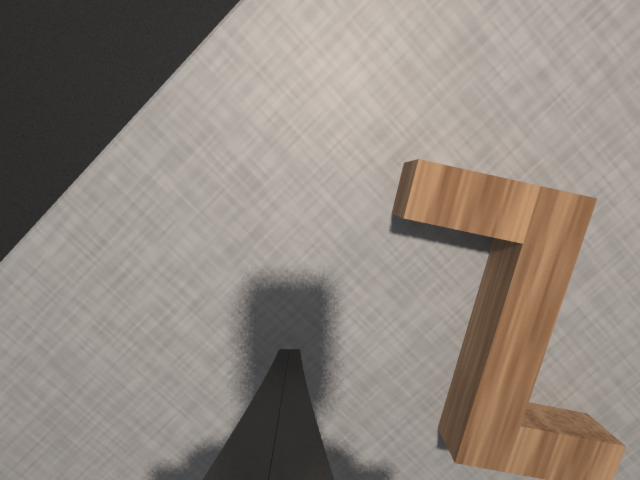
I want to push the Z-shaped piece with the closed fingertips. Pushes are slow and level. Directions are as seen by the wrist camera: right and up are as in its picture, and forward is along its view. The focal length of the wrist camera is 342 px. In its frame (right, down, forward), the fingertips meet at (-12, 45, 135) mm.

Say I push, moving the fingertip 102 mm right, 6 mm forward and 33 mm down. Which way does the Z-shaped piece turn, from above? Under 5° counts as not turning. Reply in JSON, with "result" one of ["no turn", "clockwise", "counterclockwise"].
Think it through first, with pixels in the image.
The push goes from (290, 354) to (537, 428).
In the image, it goes mostly right.
The center of mass is at (507, 328). Projected to the push's height, it's at (501, 324).
The push's line passes below the center of mass.
Pushing right, below the center of mass, turns it counterclockwise.
Answer: {"result": "counterclockwise"}

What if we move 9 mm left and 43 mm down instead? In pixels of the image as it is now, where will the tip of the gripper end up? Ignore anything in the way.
(267, 463)

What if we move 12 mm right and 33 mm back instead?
(322, 391)

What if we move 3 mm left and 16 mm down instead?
(281, 393)
